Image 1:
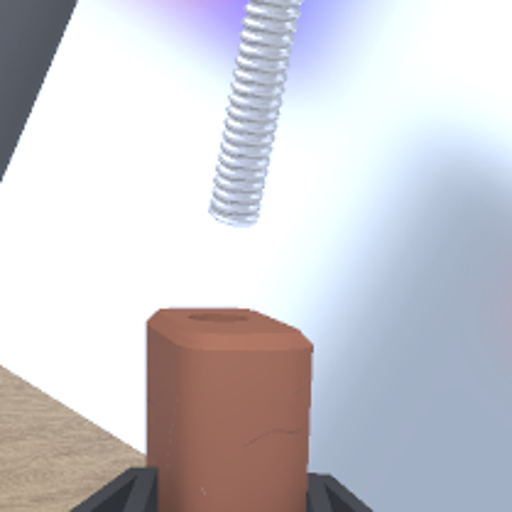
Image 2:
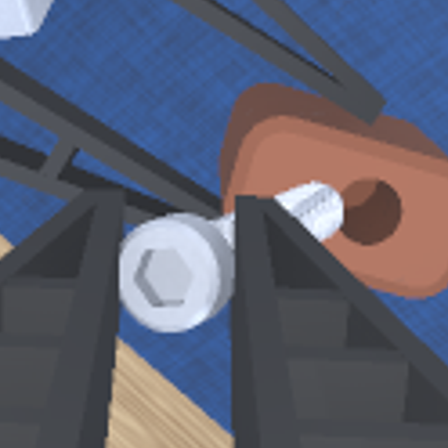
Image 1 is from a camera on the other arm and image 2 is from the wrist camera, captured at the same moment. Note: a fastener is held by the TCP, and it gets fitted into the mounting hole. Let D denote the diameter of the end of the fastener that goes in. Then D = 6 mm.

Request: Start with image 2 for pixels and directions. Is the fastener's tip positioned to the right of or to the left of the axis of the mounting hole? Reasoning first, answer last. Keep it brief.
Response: Tip at [318, 210], mounting hole at [368, 211]
Gap along the axis ≈ 12.1 mm
Pushed straight in, it lands at [310, 192]
Its miss has a component of 58.2 px left
Scale that way ≈ 8.99 px/mm
Offset = 58.2 / 8.99 = 6.5 mm
Answer: Left
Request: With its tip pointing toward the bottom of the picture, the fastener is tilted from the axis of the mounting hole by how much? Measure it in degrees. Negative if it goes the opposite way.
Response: 1
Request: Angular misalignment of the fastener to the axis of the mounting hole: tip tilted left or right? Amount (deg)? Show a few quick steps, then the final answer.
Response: Tip at [318, 210]
30 mm back along its center line: [217, 253]
If it were straight, that would be at [341, 265]
The difference has a component of 122.9 px left
At about 11.41 px/mm, that's 122.9 / 11.41 = 10.8 mm
Its back end leans asin(10.8 / 30) = 21° that way, so its tip points right
Answer: 21 deg right
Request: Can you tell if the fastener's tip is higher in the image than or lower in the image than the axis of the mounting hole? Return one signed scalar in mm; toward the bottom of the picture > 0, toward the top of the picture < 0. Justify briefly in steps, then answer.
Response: Tip at [318, 210], mounting hole at [368, 211]
Gap along the axis ≈ 12.1 mm
Pushed straight in, it lands at [310, 192]
Its miss has a component of 19.2 px toward the top of the picture
Scale that way ≈ 8.97 px/mm
Offset = 19.2 / 8.97 = 2.1 mm
Answer: -2.1
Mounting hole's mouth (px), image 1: [218, 317]
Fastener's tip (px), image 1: [232, 216]
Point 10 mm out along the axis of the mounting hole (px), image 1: [219, 232]
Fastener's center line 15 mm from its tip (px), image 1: [259, 80]
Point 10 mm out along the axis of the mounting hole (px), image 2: [377, 227]
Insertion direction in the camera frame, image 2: [-0.01, -0.28, 0.96]
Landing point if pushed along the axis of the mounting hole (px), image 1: [230, 325]
